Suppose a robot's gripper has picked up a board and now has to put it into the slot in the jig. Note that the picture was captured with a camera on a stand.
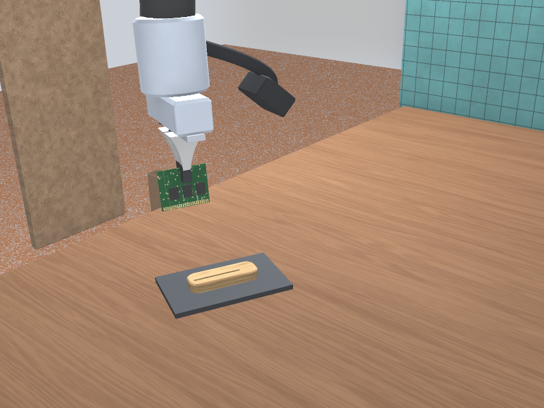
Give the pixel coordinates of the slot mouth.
(217, 275)

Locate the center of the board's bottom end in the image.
(186, 206)

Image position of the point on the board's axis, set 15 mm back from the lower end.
(184, 192)

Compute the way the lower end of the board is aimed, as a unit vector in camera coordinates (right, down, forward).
[0.08, 0.95, 0.30]

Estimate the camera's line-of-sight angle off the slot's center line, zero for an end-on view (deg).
60°

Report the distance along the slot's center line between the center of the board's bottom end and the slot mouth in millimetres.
79.4 mm

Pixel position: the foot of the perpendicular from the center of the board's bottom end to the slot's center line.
(212, 206)

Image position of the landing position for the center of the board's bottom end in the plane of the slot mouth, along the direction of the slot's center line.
(191, 274)

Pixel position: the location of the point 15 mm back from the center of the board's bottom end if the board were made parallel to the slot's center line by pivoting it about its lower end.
(185, 193)

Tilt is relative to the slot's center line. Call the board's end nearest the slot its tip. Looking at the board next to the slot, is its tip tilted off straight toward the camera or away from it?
Its tip is tilted off toward the camera.

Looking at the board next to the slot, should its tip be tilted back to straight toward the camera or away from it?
Its tip should be tilted back away from the camera.

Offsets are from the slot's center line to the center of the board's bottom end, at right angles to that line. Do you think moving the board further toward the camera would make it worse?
No

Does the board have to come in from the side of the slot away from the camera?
Yes

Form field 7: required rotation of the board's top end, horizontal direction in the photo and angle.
Right, 3°

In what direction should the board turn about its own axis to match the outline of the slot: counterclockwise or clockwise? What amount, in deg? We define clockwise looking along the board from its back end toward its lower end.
Clockwise, 1°

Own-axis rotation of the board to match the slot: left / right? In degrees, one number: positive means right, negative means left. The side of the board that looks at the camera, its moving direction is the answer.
-1
